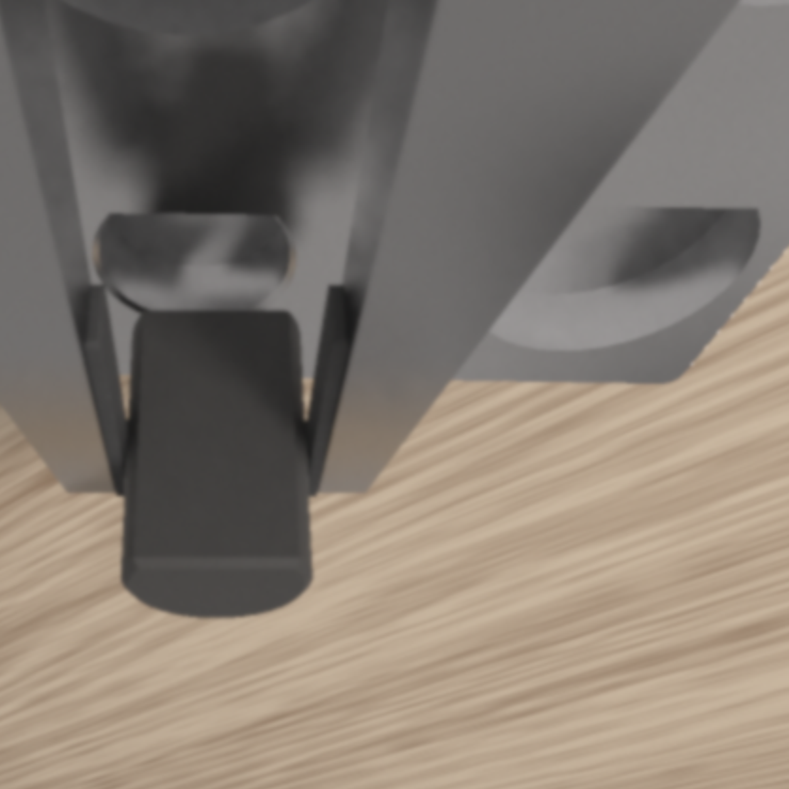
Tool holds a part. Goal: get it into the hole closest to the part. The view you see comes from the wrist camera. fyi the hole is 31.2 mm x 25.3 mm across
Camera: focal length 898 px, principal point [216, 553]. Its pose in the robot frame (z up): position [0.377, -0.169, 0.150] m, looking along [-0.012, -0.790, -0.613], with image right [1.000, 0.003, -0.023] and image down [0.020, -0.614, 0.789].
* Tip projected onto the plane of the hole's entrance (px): [217, 280]
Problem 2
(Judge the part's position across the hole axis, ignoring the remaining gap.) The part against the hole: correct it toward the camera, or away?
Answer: toward the camera
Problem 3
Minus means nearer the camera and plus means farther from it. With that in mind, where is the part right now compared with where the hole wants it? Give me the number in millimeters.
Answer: +4.1 mm
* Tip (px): [216, 337]
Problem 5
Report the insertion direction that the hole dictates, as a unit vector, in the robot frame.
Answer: [0.00, 0.25, -0.97]
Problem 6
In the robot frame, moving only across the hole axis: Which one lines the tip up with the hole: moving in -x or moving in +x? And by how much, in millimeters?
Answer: 3.8 mm -x
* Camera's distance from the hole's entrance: 15.4 cm
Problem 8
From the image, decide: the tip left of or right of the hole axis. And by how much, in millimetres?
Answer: 3.9 mm right
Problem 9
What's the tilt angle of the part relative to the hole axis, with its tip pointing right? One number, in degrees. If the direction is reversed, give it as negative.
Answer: -1
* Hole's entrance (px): [194, 263]
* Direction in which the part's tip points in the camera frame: [0.00, -0.91, 0.42]
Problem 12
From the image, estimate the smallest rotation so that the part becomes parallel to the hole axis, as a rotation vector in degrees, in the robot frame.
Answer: [2, -1, 0]
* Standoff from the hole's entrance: 11.4 mm
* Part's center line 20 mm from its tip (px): [216, 442]
